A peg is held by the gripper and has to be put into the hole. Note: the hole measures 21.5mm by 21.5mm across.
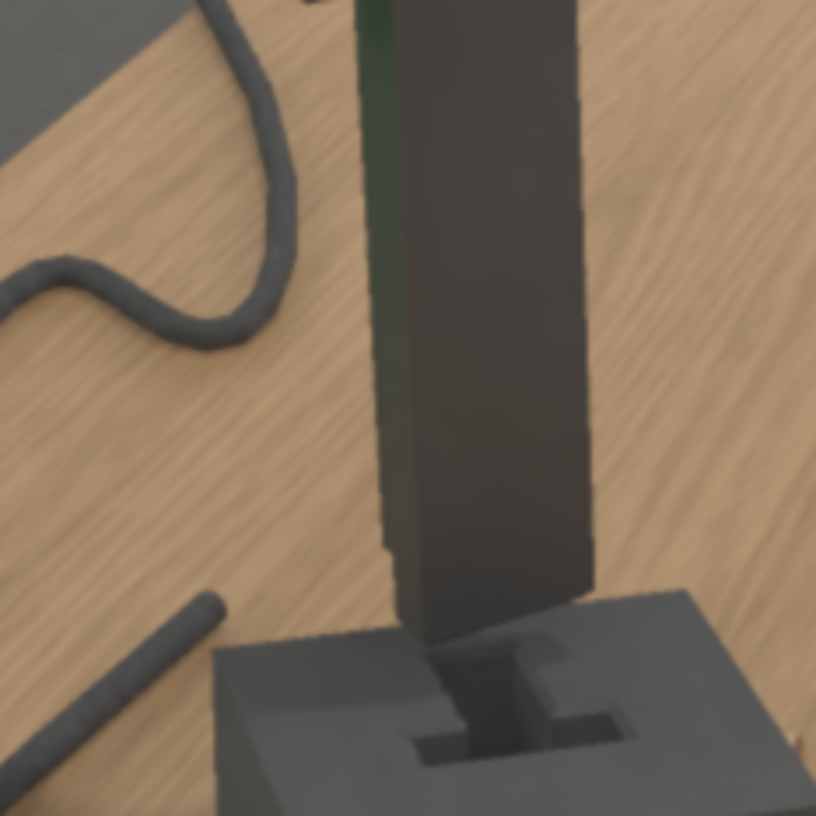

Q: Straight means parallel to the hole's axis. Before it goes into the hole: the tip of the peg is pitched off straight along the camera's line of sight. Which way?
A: Away from the lens
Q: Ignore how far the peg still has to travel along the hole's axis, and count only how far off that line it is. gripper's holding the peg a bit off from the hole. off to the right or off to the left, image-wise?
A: to the left
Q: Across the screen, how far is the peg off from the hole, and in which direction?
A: 4 mm to the left
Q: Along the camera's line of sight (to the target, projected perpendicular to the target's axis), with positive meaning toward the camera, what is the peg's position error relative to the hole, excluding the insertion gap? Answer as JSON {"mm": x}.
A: {"mm": -13}
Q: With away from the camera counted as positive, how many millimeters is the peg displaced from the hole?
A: 13 mm
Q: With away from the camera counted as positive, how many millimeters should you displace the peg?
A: -13 mm
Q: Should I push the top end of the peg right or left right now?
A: Right
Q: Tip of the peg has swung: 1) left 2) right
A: 2
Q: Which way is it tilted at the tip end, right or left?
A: right
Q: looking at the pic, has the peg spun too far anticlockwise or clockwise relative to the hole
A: anticlockwise
